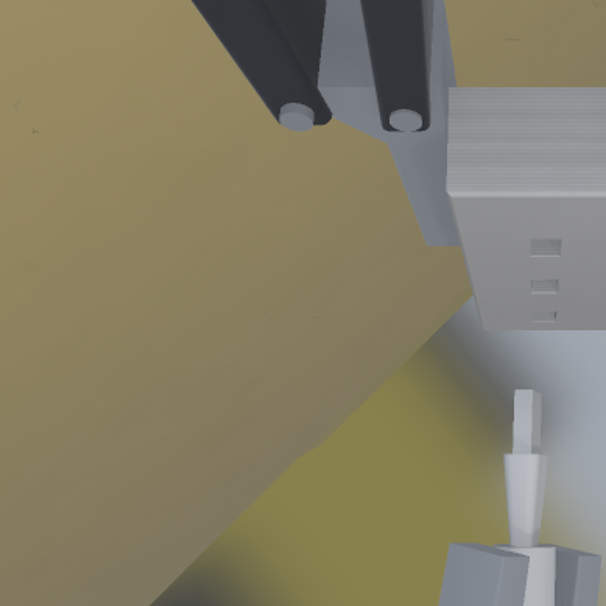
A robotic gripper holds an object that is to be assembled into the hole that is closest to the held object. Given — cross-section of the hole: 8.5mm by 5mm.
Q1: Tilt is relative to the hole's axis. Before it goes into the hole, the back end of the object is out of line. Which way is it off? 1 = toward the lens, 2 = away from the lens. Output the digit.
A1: 2

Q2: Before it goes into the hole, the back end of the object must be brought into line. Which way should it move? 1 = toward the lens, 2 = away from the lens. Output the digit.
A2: 1

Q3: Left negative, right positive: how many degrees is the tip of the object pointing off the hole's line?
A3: 2°

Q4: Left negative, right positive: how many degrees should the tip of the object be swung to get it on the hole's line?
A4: -2°

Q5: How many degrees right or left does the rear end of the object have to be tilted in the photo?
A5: 2° right.

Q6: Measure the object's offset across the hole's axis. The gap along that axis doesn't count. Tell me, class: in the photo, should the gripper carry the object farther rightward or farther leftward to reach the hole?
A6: It should carry it farther rightward.
